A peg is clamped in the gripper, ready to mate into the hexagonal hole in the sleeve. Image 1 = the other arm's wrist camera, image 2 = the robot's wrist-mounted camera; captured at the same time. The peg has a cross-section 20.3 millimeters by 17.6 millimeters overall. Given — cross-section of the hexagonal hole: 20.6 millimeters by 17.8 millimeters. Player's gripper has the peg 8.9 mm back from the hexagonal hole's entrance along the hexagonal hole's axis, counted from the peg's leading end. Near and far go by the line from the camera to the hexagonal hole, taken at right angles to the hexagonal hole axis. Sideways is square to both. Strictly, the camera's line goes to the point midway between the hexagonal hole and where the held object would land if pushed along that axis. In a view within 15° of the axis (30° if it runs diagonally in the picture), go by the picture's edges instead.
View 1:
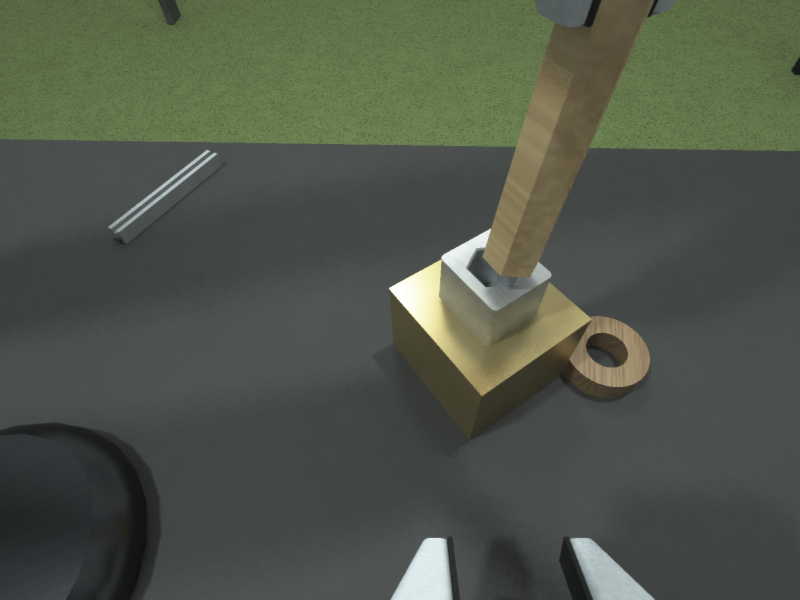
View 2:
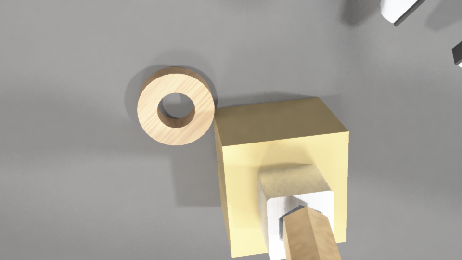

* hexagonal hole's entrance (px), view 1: [495, 265]
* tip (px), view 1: [511, 258]
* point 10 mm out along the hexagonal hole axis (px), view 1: [499, 247]
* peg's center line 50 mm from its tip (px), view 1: [561, 124]
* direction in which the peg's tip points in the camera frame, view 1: [-0.08, 0.64, 0.76]
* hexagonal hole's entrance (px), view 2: [301, 226]
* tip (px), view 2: [305, 227]
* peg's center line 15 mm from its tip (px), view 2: [310, 250]
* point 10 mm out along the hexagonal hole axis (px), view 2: [307, 240]
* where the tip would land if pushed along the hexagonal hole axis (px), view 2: [299, 215]
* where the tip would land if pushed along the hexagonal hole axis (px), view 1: [506, 274]

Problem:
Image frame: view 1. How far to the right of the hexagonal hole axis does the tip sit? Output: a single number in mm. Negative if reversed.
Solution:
+4.7

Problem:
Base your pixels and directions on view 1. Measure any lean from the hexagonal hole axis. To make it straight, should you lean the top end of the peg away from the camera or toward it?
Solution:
toward

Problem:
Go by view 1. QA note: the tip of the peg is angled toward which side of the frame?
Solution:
Left

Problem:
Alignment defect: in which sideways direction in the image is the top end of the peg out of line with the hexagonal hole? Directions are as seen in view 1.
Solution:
Right

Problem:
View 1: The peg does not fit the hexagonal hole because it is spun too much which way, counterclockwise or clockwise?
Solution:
clockwise

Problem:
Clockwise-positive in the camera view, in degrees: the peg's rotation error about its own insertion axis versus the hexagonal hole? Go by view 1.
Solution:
4°

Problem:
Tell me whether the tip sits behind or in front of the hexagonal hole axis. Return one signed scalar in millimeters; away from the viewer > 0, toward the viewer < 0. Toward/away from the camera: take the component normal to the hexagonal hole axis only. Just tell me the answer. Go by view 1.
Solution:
-3.0
